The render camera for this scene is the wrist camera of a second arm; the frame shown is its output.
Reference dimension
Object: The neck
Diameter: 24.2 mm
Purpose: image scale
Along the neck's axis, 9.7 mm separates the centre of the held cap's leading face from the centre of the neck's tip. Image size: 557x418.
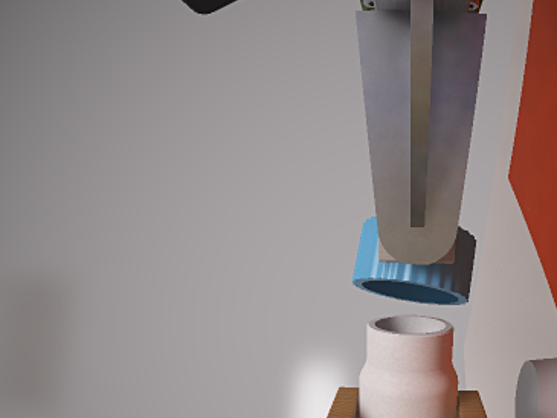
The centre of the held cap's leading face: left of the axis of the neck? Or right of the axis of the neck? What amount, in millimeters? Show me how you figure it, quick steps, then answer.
Leading end at [410, 292], neck at [410, 324]
Gap along the axis ≈ 9.7 mm
Pushed straight on, it lands at [409, 328]
Its miss has a component of 1.0 px left
Scale that way ≈ 3.68 px/mm
Offset = 1.0 / 3.68 = 0.3 mm
Answer: 0.3 mm left

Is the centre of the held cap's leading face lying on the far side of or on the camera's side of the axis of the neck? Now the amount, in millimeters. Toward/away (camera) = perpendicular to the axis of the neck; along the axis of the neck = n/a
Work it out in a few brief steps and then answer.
Leading end at [410, 292], neck at [410, 324]
Gap along the axis ≈ 9.7 mm
Pushed straight on, it lands at [409, 328]
Its miss has a component of 4.6 px towards the camera
Scale that way ≈ 0.89 px/mm
Offset = 4.6 / 0.89 = 5.2 mm
Answer: 5.2 mm to the camera's side

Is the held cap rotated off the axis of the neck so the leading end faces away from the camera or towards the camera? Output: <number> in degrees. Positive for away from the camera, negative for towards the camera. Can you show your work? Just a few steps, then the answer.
If it were straight, the held cap would be seen about 80° from end-on
It's seen about 100° from end-on
Its tail end leans 100 - 80 = 20° away from the camera, so its leading end points towards the camera
Answer: -20

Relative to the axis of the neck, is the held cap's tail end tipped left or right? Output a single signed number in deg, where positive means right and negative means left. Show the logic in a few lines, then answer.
Leading end at [410, 292]
10 mm back along its center line: [416, 256]
If it were straight, that would be at [411, 254]
The difference has a component of 5.2 px right
At about 3.83 px/mm, that's 5.2 / 3.83 = 1.4 mm
Its tail end leans asin(1.4 / 10) = 8° that way, so its leading end points left
Answer: 8
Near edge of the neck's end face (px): [410, 335]
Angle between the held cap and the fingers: 21°
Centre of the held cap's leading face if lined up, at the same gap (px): [411, 289]
